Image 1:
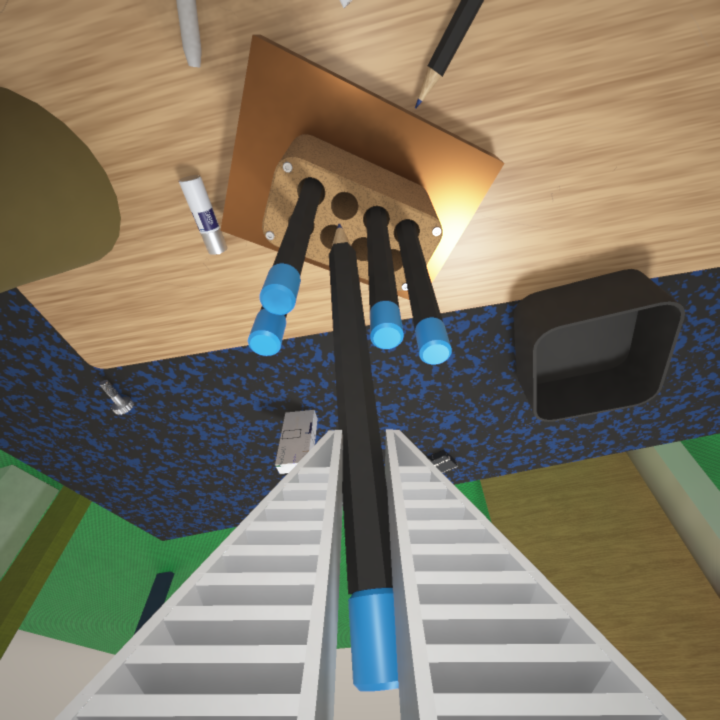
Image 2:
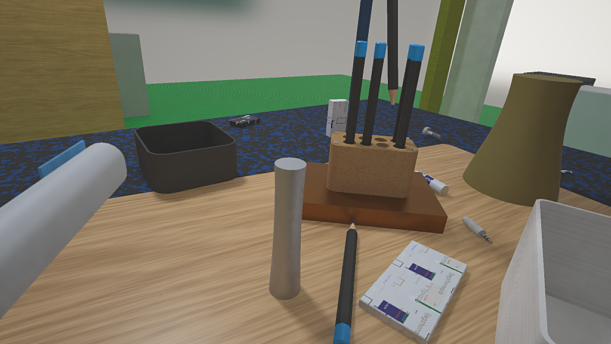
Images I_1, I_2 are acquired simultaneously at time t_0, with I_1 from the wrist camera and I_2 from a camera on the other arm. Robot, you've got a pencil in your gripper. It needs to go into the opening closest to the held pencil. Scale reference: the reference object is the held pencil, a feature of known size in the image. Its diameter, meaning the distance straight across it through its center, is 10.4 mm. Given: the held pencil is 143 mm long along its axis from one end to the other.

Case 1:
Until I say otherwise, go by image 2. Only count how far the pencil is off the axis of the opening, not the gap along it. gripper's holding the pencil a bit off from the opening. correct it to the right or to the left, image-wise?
to the left
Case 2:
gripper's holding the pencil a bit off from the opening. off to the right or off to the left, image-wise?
to the right
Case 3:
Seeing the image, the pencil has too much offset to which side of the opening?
The right
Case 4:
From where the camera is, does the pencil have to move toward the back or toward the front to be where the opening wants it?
back
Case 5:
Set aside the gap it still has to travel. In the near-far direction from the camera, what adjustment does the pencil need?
Move it farther from the camera.
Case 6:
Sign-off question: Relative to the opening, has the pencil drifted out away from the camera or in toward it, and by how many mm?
In toward the camera, 4.5 mm
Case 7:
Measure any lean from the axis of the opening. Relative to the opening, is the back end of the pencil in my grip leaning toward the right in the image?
No
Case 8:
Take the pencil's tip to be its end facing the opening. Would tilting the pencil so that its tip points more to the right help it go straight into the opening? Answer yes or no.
no
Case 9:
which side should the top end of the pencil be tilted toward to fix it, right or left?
right
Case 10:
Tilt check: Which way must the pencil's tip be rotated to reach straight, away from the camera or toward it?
The tip must be rotated 6° away from the camera.
